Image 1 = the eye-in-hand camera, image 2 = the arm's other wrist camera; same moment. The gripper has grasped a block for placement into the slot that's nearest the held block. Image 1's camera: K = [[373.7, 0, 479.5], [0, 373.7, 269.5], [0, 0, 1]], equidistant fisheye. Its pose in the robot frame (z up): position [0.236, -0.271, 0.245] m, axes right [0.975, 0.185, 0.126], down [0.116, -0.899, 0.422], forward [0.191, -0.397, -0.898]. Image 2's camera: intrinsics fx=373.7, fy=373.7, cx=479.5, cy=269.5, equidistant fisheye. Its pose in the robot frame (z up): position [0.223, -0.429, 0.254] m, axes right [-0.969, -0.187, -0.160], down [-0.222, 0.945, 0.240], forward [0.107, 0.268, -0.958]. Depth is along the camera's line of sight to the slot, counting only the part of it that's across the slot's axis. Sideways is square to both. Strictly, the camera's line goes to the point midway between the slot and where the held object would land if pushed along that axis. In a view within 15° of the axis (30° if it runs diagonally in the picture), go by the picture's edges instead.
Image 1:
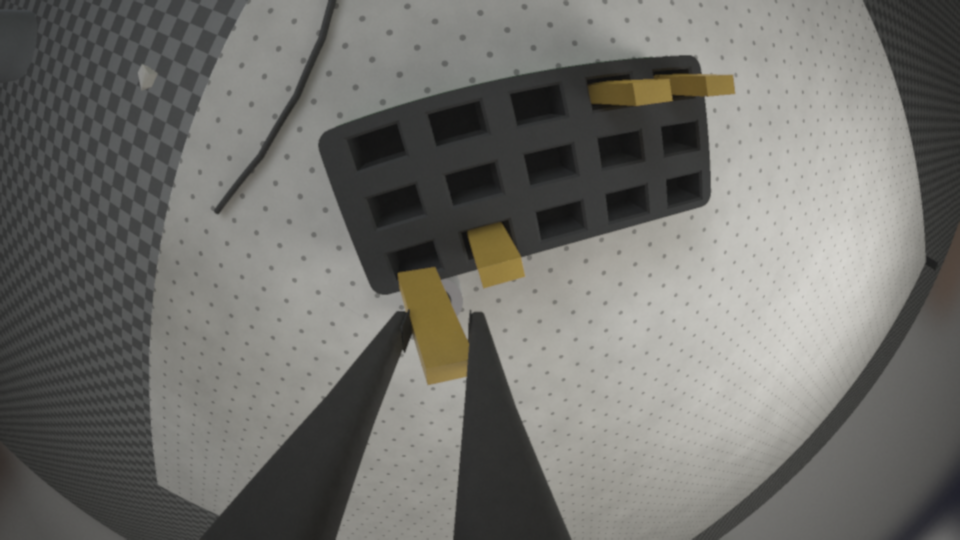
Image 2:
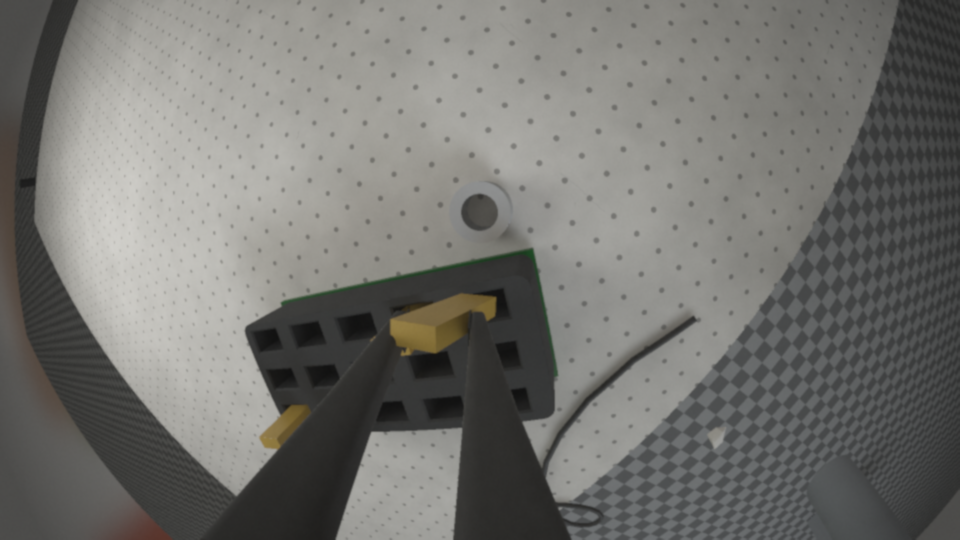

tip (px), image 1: (417, 278)
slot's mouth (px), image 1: (414, 262)
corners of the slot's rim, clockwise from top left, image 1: (386, 255), (433, 241), (441, 268), (396, 281)
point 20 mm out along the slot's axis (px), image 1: (412, 278)
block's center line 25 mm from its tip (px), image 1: (427, 306)
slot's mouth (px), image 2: (483, 307)
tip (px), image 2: (478, 304)
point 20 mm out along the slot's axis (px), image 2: (477, 320)
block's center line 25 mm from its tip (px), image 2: (458, 313)
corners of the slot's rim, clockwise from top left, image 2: (457, 297), (503, 288), (509, 317), (464, 324)
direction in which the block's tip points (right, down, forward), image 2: [0.36, -0.09, 0.93]
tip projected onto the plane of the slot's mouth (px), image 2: (480, 298)
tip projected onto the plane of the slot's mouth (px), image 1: (417, 270)
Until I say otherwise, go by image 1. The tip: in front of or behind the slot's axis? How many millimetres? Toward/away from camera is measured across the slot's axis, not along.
4.6 mm behind
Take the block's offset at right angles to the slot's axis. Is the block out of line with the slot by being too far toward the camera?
No
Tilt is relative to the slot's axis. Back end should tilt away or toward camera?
toward
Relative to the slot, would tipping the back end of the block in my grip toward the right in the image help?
No
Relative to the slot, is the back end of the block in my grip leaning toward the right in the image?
Yes
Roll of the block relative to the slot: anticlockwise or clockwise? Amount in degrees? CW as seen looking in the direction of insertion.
14° clockwise
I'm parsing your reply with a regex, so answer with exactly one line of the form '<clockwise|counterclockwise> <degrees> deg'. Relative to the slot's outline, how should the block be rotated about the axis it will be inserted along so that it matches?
counterclockwise 14 deg
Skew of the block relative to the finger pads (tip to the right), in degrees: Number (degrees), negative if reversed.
-20
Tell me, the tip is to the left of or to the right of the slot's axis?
right
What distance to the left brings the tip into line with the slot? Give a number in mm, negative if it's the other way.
2.2
